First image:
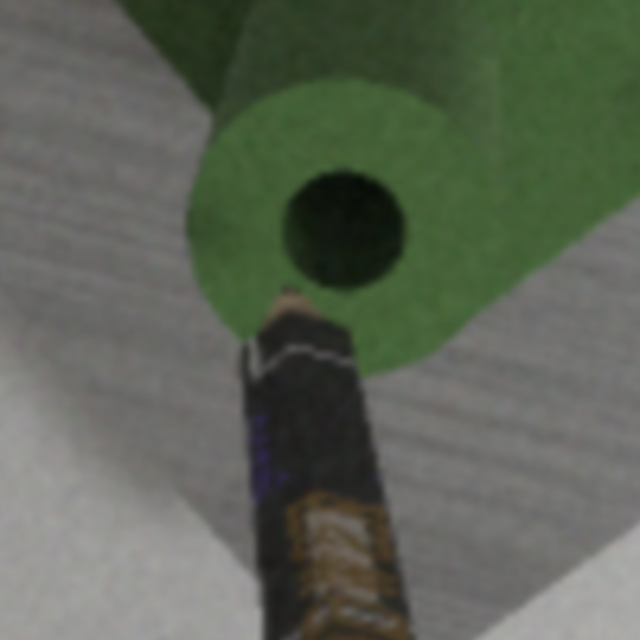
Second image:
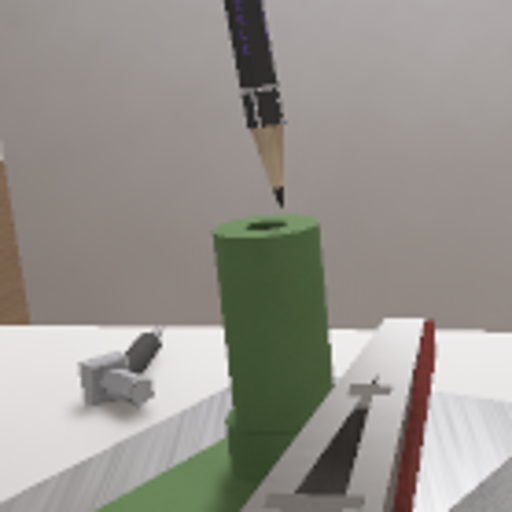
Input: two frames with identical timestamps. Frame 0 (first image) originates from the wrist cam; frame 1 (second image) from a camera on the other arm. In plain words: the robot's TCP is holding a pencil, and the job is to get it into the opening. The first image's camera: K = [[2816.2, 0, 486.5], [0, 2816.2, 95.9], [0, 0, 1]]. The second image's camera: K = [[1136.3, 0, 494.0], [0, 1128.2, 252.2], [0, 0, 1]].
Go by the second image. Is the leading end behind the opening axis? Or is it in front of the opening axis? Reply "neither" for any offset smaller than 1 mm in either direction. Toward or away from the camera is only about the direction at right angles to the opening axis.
In front
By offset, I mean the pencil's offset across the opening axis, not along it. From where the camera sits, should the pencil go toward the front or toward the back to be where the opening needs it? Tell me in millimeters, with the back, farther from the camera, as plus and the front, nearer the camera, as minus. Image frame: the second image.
+3.0 mm
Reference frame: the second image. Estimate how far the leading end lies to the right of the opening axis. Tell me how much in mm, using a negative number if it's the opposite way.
3.7
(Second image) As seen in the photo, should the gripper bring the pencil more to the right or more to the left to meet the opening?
It should bring it more to the left.
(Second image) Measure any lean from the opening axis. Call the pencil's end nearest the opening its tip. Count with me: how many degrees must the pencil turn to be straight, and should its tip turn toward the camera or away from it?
6 degrees, away from the camera.
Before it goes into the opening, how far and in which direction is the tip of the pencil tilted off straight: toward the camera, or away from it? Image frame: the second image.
6° toward the camera
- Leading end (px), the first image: x=288, y=290
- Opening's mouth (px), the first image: x=343, y=230
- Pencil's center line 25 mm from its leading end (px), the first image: x=306, y=406
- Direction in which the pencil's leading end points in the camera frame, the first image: [-0.11, -0.22, 0.97]
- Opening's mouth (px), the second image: x=266, y=225
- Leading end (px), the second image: x=281, y=207
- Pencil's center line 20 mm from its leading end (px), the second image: x=264, y=114
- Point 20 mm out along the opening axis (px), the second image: x=256, y=134
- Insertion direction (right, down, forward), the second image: [0.05, 0.97, 0.24]
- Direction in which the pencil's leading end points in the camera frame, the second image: [0.15, 0.97, 0.16]
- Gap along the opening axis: 4.3 mm
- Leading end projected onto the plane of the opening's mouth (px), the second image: x=283, y=226
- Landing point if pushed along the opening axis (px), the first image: x=292, y=270
